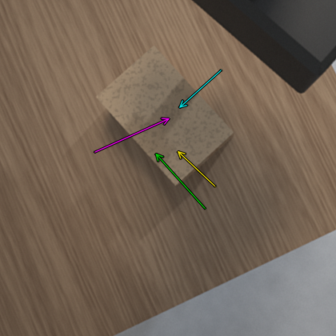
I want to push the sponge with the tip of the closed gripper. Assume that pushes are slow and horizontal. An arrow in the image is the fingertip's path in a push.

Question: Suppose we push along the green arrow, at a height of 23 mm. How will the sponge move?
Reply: It slides, and turns clockwise by about 20° (seen from above).
